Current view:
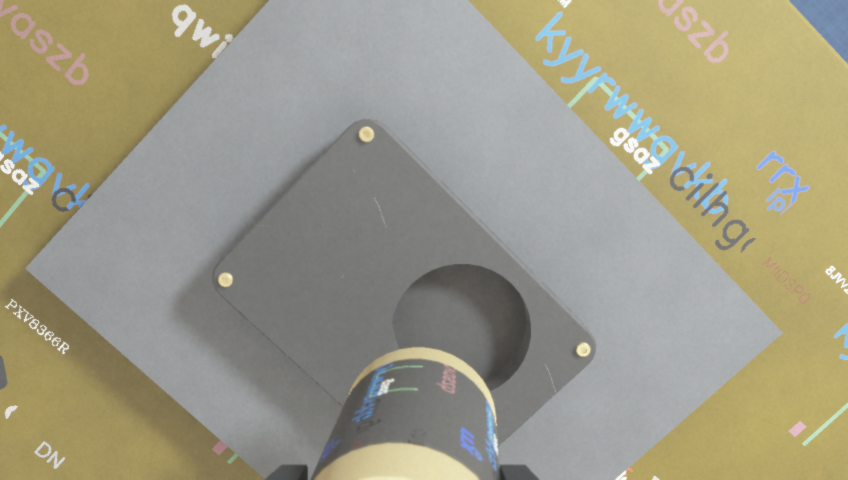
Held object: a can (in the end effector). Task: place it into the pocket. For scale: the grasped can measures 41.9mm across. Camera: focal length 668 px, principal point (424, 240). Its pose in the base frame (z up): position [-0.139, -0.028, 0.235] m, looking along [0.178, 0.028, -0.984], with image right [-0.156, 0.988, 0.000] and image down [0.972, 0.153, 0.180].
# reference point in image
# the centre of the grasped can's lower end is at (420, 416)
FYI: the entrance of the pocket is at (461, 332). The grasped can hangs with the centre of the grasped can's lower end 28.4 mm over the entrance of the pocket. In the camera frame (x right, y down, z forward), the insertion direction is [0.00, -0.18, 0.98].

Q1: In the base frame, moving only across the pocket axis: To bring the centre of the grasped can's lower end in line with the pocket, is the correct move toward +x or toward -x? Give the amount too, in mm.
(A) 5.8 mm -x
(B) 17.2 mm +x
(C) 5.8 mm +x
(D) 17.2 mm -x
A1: D

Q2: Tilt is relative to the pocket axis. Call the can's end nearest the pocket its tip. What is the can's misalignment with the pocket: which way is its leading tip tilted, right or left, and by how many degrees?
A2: Right, 4 degrees

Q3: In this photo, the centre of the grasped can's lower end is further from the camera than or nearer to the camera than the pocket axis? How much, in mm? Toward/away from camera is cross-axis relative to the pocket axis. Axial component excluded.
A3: Further, 14.4 mm

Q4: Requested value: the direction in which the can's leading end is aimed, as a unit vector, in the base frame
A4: [-0.01, 0.07, -1.00]

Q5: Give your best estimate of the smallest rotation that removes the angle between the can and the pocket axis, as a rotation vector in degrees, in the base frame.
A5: [-4, 0, 0]

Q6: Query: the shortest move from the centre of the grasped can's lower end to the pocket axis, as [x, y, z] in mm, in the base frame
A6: [-17.2, 10.3, 0.0]

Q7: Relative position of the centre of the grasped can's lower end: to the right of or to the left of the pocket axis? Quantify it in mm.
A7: Left, 14.0 mm

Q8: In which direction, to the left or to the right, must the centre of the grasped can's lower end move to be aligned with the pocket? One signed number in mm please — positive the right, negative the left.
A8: +14.0

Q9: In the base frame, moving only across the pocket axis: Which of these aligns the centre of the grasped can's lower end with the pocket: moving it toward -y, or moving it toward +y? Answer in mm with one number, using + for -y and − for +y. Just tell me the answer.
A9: -10.3

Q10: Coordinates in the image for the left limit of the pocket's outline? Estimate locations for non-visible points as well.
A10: (391, 336)

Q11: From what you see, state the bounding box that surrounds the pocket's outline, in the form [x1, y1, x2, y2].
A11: [392, 264, 530, 397]

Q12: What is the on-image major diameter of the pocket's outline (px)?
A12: 140 px

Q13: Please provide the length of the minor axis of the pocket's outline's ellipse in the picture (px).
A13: 133 px

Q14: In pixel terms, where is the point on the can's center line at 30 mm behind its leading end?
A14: (411, 471)

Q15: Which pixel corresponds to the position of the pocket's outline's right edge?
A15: (531, 327)

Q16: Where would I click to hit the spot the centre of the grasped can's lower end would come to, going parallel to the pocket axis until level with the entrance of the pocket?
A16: (420, 377)

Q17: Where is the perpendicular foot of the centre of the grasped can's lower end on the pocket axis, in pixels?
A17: (466, 364)

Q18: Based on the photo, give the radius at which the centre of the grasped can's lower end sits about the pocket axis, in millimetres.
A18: 20.0 mm
